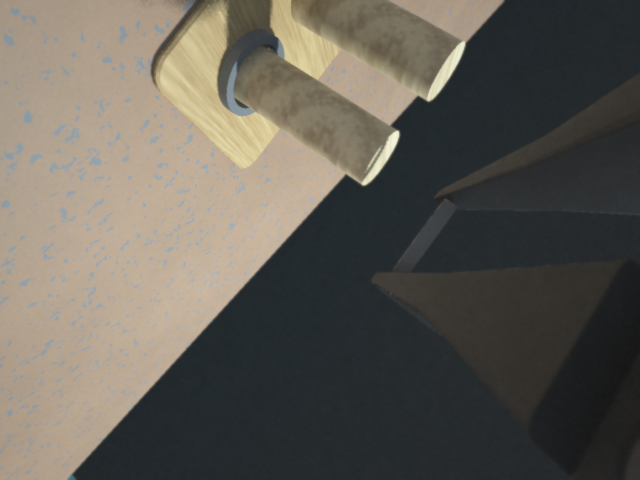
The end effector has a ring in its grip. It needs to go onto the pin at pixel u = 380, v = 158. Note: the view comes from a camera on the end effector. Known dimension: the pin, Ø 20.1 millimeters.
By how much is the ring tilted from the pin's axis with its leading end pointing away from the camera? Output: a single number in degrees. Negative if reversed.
0

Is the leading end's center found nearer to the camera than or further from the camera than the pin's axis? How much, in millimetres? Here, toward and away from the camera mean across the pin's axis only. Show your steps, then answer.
Leading end at (415, 240), pin at (380, 158)
Gap along the axis ≈ 24.2 mm
Pushed straight on, it lands at (350, 194)
Its miss has a component of 5.1 px nearer to the camera
Scale that way ≈ 0.69 px/mm
Offset = 5.1 / 0.69 = 7.4 mm
=> nearer, 7.4 mm

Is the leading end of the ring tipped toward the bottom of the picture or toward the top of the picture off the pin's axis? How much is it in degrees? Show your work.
Leading end at (415, 240)
10 mm back along its center line: (444, 259)
If it were straight, that would be at (444, 260)
The difference has a component of 0.2 px toward the top of the picture
At about 3.46 px/mm, that's 0.2 / 3.46 = 0.1 mm
Its tail end leans asin(0.1 / 10) = 1° that way, so its leading end points toward the bottom of the picture
=> down, 1°

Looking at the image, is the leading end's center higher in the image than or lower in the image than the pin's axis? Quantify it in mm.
lower, 14.5 mm

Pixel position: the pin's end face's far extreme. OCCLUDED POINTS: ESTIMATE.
(384, 163)

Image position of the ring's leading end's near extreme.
(412, 242)

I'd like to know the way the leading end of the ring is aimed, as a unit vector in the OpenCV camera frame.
[-0.79, -0.58, 0.21]

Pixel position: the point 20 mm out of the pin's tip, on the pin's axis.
(433, 193)

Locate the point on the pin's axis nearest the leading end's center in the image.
(444, 201)
